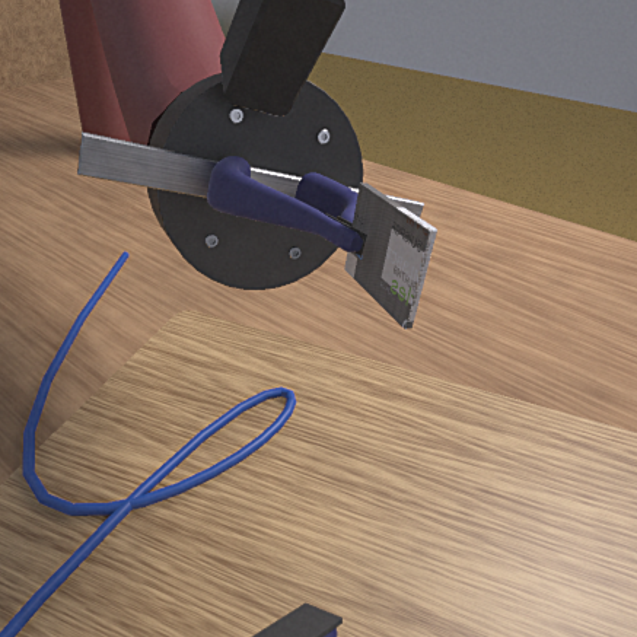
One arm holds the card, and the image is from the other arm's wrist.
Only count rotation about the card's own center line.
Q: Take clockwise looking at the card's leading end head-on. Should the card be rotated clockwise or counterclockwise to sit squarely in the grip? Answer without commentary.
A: Clockwise
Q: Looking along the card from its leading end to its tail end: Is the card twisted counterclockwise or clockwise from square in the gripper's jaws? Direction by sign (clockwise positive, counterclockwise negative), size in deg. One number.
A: -10
